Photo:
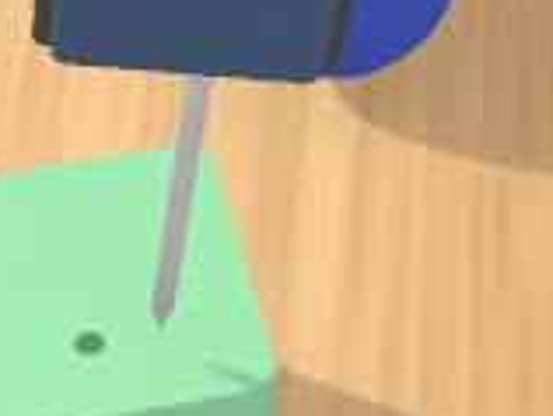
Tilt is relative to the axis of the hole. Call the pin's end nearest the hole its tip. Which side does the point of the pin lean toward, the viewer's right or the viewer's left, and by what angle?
The viewer's left, 8°
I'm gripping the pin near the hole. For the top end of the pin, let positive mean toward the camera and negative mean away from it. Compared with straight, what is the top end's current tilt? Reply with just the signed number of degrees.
7
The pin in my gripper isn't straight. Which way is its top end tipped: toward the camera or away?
Toward the camera.
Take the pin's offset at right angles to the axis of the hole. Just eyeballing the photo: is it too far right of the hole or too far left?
It's too far right.
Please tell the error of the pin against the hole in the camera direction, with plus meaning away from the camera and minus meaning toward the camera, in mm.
-1.2 mm
